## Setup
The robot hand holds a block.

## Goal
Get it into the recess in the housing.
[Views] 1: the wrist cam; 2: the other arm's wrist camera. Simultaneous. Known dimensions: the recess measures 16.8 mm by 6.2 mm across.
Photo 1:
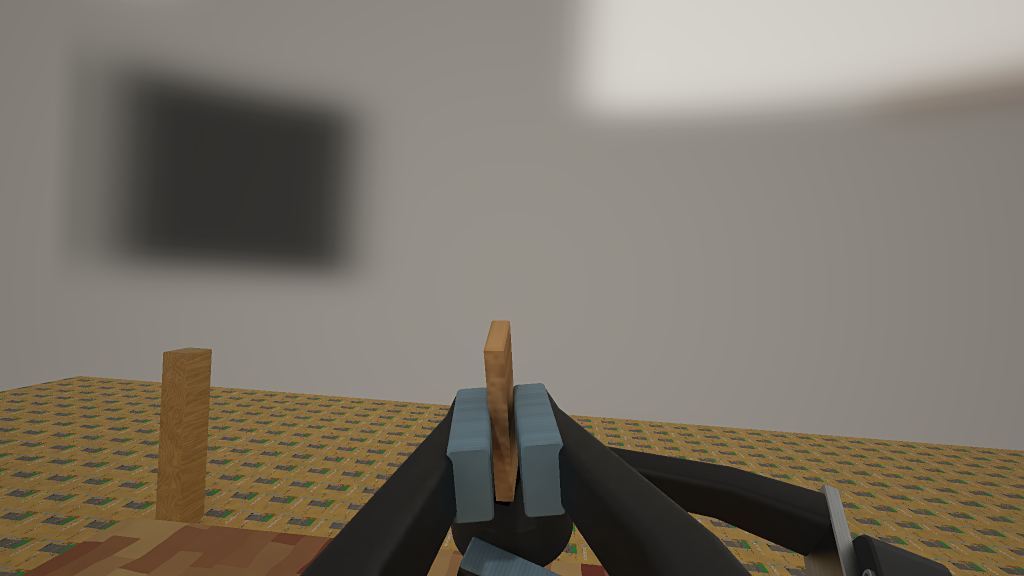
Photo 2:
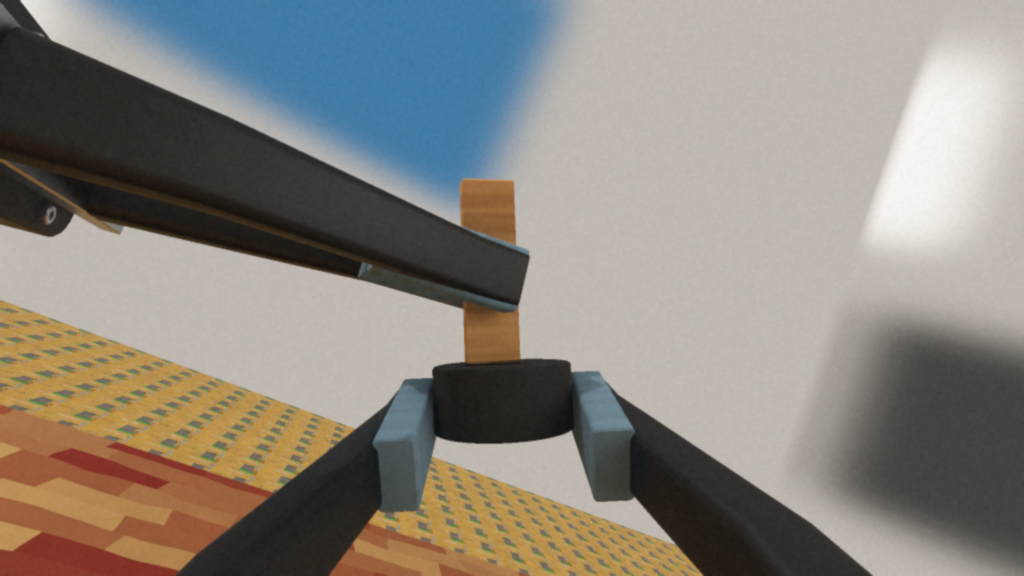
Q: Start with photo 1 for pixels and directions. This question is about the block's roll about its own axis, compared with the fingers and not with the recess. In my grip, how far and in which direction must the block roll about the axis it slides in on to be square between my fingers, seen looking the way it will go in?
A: 9° counterclockwise
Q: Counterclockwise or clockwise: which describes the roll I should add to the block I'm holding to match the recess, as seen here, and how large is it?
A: Clockwise, 13°.
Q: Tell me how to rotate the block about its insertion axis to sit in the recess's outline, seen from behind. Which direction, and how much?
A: Clockwise, 13 degrees
